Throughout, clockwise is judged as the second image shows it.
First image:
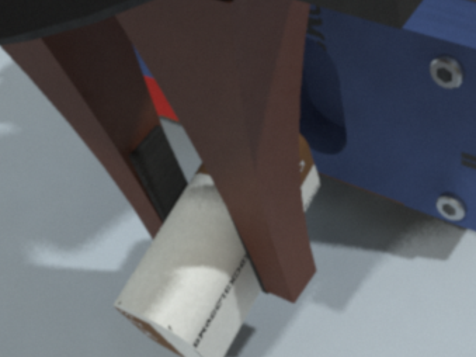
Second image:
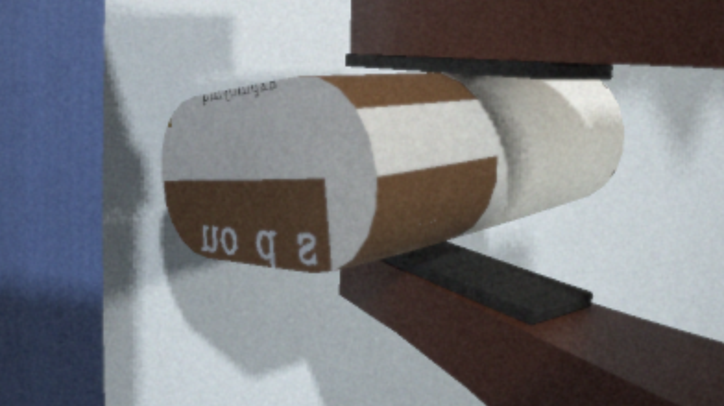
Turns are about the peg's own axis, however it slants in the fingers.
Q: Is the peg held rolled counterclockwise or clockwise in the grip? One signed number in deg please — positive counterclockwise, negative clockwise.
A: 9.9
